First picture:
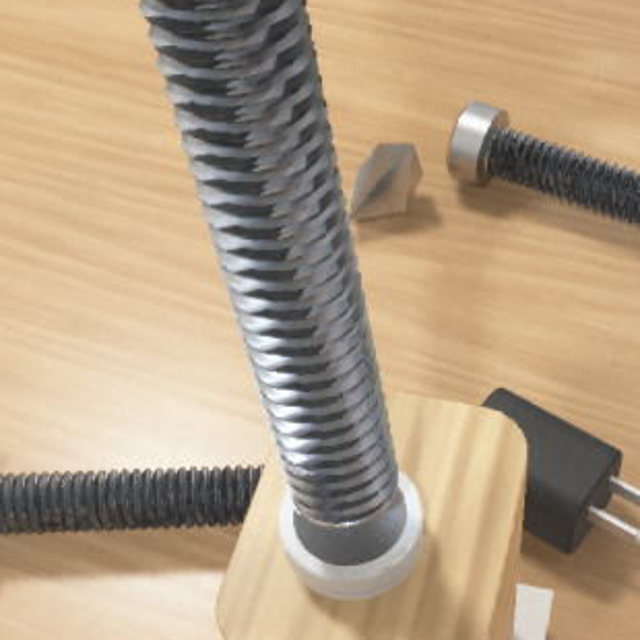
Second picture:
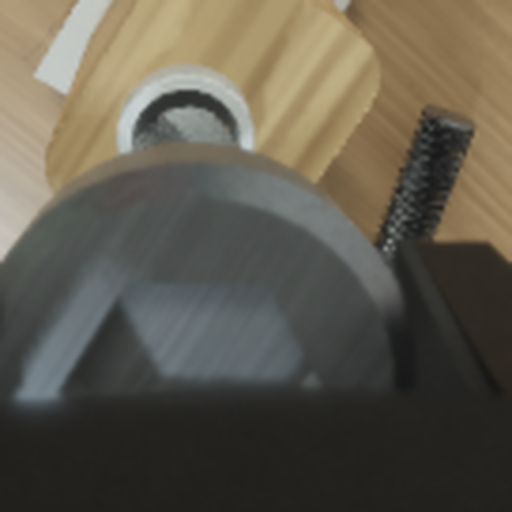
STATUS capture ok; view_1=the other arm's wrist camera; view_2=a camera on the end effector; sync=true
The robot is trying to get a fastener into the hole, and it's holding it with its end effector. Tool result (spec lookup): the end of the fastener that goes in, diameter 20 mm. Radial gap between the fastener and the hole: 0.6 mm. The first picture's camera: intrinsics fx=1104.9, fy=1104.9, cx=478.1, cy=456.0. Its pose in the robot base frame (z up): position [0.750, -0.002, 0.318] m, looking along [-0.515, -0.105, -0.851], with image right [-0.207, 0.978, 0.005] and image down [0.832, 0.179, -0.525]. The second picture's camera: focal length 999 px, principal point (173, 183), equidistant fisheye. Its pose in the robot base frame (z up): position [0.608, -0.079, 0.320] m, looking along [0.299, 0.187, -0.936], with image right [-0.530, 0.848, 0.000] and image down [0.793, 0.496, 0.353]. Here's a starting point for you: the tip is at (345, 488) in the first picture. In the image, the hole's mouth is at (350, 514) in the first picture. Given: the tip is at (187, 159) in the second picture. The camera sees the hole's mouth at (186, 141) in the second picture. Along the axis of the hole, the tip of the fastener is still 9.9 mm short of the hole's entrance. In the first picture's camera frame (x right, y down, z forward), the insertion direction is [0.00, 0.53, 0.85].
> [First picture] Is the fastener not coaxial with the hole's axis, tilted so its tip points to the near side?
Yes
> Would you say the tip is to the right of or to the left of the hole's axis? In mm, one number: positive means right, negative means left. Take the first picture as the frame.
0.1
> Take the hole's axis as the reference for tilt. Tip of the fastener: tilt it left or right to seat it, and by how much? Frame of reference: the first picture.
Left by 2.1°
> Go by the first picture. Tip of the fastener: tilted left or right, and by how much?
Right by 2.1°
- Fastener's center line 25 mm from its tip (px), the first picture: (320, 387)
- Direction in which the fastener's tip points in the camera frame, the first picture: [0.08, 0.67, 0.74]
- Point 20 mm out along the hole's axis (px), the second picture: (187, 177)
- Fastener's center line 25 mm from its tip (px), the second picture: (187, 179)
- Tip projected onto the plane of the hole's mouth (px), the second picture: (186, 142)
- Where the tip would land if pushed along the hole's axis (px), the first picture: (350, 514)
